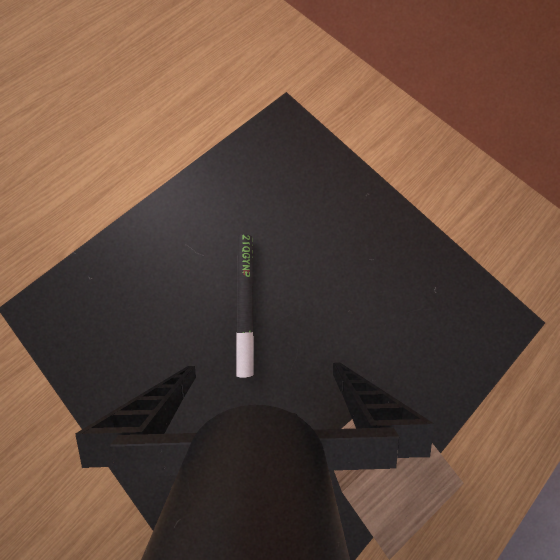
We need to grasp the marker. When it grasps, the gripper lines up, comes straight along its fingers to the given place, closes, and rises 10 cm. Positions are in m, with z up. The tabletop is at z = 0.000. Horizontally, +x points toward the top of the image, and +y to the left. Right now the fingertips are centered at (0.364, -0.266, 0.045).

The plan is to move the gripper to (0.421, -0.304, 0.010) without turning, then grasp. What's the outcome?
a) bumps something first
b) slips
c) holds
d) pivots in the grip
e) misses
a

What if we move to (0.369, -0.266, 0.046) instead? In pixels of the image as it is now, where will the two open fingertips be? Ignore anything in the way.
(195, 365) and (333, 362)

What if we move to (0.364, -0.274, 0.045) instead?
(206, 371) and (343, 368)

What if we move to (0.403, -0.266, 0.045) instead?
(198, 322) and (331, 319)
